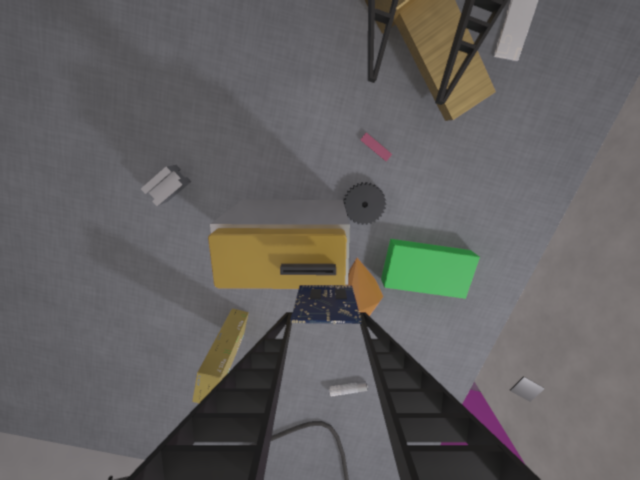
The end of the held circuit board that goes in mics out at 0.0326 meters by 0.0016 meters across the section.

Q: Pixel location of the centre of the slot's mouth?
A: (308,271)
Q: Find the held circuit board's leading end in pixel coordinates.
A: (325,286)
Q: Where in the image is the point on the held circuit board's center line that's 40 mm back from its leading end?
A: (325,314)
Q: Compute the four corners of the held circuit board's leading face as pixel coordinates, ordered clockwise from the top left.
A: (299,284), (352,285), (352,287), (299,287)
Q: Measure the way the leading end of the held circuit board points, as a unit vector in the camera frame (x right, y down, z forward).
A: [0.02, -0.19, 0.98]
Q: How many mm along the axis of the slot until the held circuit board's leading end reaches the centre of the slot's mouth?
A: 11.6 mm
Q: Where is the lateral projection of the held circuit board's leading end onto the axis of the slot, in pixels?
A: (307,279)
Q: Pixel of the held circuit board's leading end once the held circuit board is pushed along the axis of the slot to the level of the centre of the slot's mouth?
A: (325,277)
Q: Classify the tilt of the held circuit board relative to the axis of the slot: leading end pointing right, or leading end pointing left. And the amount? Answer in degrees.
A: Right, 1°
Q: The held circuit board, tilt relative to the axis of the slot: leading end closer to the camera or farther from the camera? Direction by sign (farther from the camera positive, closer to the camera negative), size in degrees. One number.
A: 8
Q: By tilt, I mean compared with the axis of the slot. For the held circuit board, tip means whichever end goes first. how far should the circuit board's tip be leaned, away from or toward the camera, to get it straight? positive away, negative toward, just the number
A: -8°
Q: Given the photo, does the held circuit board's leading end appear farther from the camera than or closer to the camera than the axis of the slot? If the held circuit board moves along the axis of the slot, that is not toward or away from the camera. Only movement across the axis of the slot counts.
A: Farther
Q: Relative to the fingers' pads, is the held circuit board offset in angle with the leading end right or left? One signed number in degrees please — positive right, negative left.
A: 1
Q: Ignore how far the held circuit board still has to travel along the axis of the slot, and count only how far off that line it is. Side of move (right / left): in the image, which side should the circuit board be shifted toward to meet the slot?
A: Left
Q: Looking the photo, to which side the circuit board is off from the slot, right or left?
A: Right
